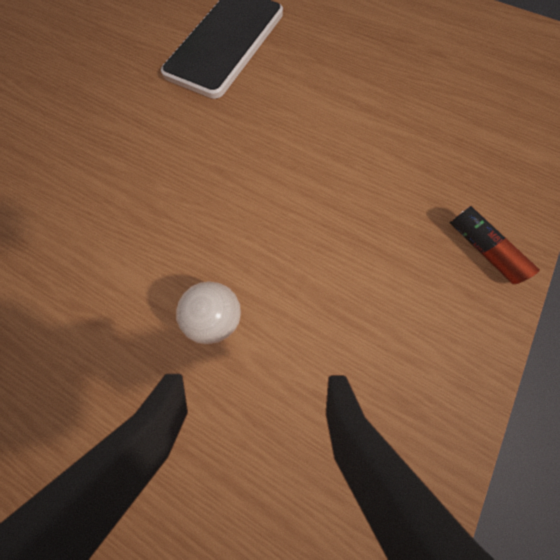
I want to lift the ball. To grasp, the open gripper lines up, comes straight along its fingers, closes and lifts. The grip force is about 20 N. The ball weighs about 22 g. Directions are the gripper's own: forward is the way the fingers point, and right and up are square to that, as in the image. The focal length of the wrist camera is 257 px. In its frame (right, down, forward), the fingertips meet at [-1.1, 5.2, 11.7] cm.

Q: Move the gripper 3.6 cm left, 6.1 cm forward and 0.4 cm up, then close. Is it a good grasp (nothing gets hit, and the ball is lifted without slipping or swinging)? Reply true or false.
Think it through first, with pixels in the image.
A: Open fingertips: [164, 322] and [259, 323]
Their height above the table: 1.8 cm
Way in: clear.
The fingers overlap it by 1.9 cm from their tips.
Width at the pads: 4.0 cm
Once gripped, the pads press on it about 15° from head-on.
Weight: about 22 g
Center of mass: [209, 312]
The pads can hold that.
Answer: true

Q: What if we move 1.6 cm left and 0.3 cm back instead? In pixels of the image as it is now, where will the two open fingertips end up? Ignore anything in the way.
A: [148, 399] and [292, 401]

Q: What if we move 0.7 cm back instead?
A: [179, 407] and [329, 408]
